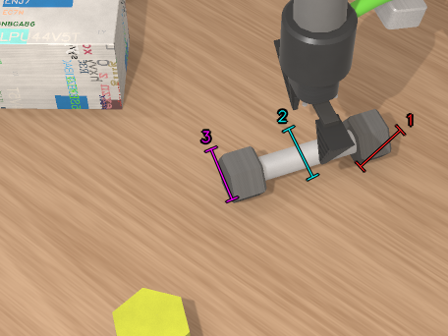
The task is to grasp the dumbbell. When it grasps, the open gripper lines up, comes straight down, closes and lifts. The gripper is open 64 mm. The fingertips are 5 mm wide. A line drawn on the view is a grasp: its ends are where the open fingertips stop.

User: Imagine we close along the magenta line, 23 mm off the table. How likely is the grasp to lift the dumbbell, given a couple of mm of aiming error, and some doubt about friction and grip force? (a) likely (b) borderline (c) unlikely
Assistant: c
